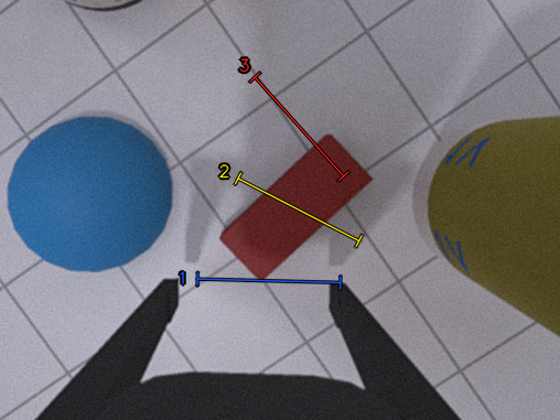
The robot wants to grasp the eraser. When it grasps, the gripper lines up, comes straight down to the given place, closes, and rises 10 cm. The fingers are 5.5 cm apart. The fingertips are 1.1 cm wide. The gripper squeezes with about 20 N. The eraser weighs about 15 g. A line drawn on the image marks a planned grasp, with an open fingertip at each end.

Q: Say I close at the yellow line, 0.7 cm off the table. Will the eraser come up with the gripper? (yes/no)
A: yes
